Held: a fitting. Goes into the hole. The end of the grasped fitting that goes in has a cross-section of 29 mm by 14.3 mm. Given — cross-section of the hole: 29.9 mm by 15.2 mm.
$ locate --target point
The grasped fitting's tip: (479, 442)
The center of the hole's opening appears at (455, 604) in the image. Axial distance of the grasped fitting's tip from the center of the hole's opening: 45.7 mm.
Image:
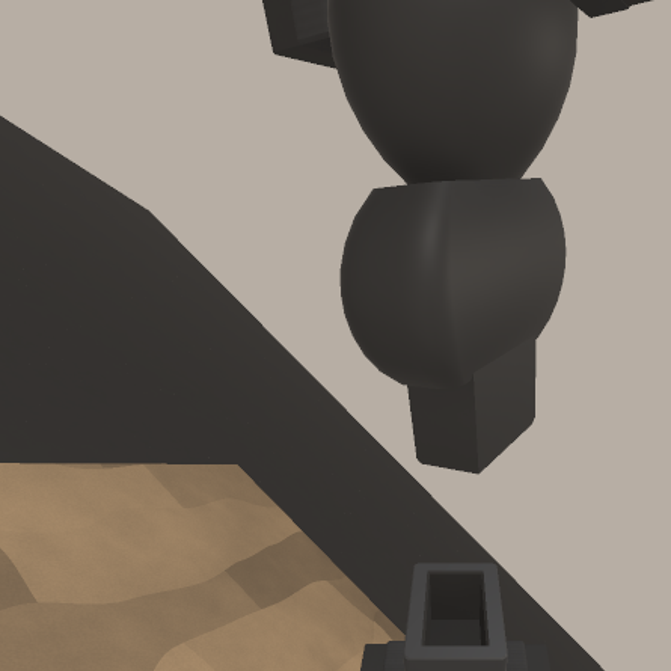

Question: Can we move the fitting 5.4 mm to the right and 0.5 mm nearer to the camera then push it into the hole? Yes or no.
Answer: No. That move goes the wrong way. Tilt the fitting's rear end 4° to the right and 2° further from the camera, pivoting on its leading end. Twist it 29° anticlockwise, as seen from its rear end. Shift the fitting 5.4 mm to the left and 0.5 mm nearer to the camera. Then push it straight in.
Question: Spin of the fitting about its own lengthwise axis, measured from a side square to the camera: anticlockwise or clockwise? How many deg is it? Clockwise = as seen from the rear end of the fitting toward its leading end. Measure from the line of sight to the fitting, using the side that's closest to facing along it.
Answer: 28° clockwise
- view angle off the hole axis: 50°
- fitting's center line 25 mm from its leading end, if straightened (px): (483, 320)
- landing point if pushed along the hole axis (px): (475, 603)
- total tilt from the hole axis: 5°
